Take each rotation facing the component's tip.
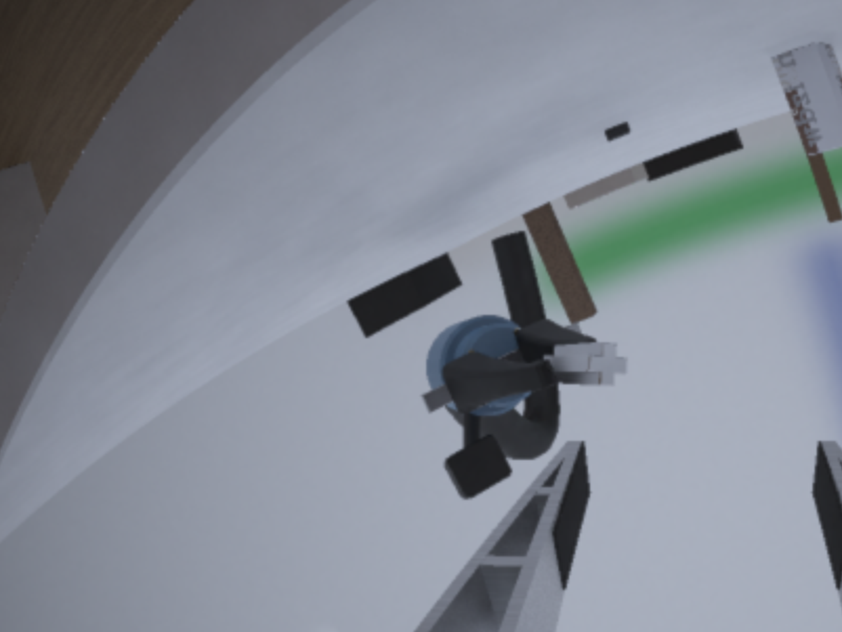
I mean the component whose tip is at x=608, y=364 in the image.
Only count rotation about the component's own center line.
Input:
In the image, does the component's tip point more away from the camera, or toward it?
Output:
Toward
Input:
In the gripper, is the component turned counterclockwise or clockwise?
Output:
Clockwise
